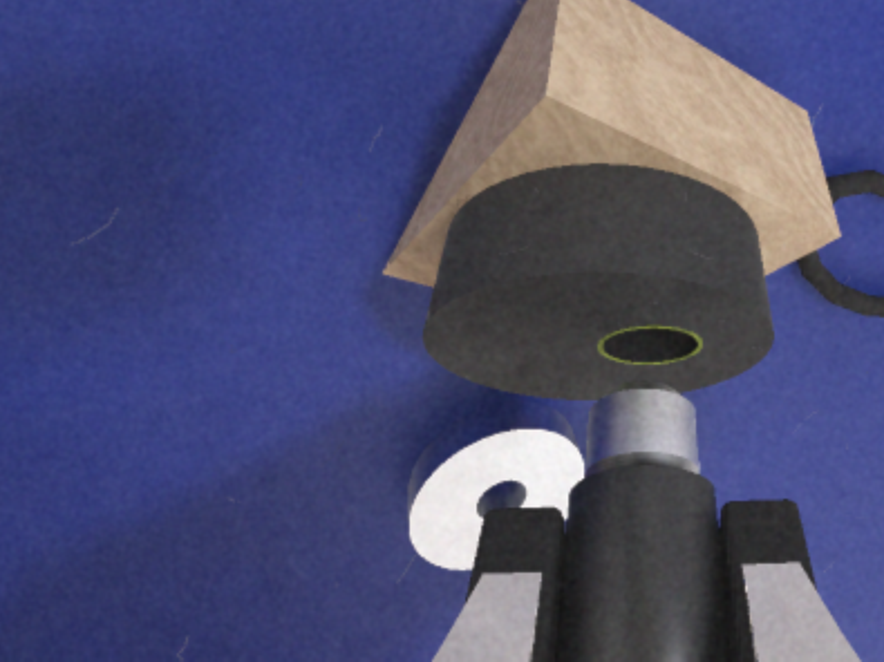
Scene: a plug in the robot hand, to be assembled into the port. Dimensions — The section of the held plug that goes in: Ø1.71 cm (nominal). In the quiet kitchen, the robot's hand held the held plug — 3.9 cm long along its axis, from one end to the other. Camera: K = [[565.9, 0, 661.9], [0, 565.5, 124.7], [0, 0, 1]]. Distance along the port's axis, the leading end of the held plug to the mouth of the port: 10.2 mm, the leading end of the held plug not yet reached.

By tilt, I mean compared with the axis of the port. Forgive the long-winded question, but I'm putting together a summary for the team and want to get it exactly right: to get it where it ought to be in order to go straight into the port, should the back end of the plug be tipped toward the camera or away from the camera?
Away

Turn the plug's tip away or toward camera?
toward

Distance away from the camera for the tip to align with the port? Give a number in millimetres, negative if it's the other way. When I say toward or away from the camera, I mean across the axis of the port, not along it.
4.7

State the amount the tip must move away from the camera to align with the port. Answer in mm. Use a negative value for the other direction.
4.7
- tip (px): (641, 398)
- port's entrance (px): (650, 346)
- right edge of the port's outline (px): (697, 345)
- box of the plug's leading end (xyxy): [605, 380, 677, 415]
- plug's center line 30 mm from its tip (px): (643, 643)
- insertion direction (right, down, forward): [-0.03, -0.75, 0.66]
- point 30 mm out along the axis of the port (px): (654, 551)
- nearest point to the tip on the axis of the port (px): (651, 406)
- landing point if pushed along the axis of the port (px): (641, 336)
